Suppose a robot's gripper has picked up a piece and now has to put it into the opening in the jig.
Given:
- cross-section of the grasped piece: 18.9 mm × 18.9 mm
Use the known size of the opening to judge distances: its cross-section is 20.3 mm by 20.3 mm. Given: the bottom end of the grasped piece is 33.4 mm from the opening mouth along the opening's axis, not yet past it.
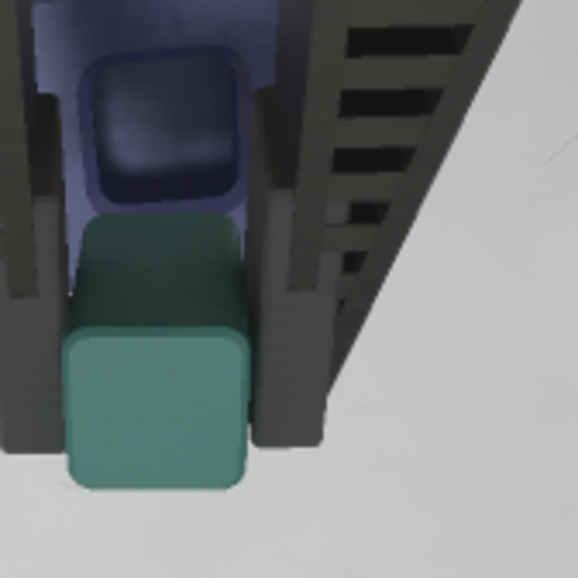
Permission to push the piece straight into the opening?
No. Tilt the piece's back end 4.0° to the right, pivoting on its leading end. Turn it 3.2° anticlockwise, as seen from its back end. Move the piece 3.7 mm to the right and 7.1 mm toward the viewer. Then guide it straight in.
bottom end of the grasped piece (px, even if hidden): (161, 284)
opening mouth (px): (167, 136)
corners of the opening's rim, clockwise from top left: (88, 70), (237, 56), (241, 199), (101, 212)
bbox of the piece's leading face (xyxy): [88, 216, 234, 349]
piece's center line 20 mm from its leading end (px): (158, 355)
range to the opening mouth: 20.3 cm
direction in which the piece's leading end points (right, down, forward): [0.05, -0.54, 0.84]
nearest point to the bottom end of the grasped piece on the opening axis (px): (183, 225)
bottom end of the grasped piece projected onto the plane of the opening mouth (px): (149, 189)
